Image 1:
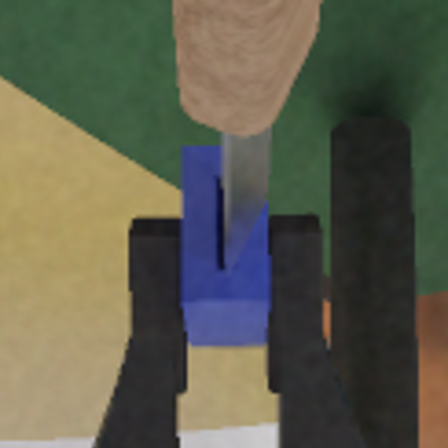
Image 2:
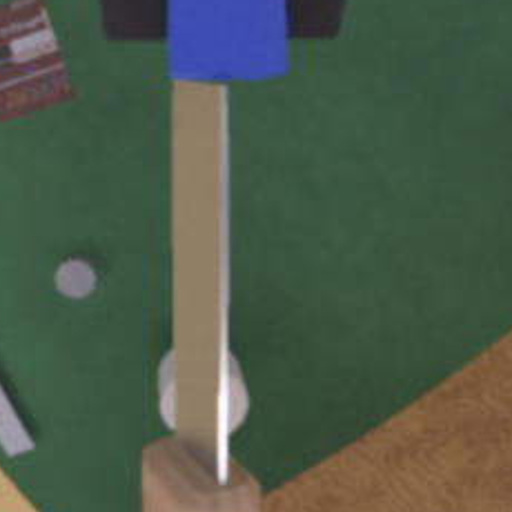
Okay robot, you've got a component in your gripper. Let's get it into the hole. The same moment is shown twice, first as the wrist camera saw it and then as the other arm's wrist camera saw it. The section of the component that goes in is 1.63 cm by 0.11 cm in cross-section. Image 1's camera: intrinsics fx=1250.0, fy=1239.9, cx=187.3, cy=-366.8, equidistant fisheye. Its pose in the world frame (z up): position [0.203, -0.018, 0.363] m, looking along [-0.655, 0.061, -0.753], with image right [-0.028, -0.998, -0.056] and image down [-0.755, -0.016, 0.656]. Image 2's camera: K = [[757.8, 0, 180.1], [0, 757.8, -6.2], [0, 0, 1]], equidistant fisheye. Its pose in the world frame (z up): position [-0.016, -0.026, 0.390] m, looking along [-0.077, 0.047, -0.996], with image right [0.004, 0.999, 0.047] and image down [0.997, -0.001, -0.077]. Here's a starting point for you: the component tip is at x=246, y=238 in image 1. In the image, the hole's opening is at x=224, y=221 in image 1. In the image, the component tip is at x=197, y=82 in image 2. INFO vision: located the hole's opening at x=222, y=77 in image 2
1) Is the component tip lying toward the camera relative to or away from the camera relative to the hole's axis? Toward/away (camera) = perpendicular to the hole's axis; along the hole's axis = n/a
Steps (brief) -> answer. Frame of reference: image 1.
Image 1: tip at x=246, y=238, hole at x=224, y=221
Image 2: tip at x=197, y=82, hole at x=222, y=77
Let g be the gap along the axis, d the offset away from image 1's camera, and s the offset to the right in image 1
s ≈ 3.8 mm
In image 1 it looks -3.1 mm out along the axis: 0.31 g + 0.95 d - 0.03 s = -3.1
In image 2 it looks 0.7 mm out along the axis: 1.0 g + 0.03 d = 0.7
Solving: g = 0.8 mm, d = -3.4 mm
=> toward
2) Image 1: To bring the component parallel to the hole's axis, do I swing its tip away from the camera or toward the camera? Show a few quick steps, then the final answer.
If it were straight, the component would be seen about 17° from end-on
It's seen about 22° from end-on
Its back end leans 22 - 17 = 5° away from the camera, so its tip points toward the camera
=> away
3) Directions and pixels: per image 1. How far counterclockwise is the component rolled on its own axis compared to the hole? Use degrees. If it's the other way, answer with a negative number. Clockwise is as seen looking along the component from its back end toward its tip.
-25
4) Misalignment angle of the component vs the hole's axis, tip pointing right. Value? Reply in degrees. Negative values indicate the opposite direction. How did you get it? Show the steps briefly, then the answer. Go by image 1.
Tip at x=246, y=238
50 mm back along its center line: x=249, y=109
If it were straight, that would be at x=249, y=137
The difference has a component of 0.4 px left
At about 6.99 px/mm, that's 0.4 / 6.99 = 0.1 mm
Its back end leans asin(0.1 / 50) = 0° that way
=> 0
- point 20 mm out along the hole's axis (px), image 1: x=224, y=185
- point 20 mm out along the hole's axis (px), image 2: x=223, y=209
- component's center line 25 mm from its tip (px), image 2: x=198, y=248
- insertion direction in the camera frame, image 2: [-0.01, -0.99, 0.14]
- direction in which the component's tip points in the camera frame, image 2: [-0.01, -1.00, 0.05]
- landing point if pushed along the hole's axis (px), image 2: x=197, y=76
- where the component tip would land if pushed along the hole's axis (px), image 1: x=246, y=239
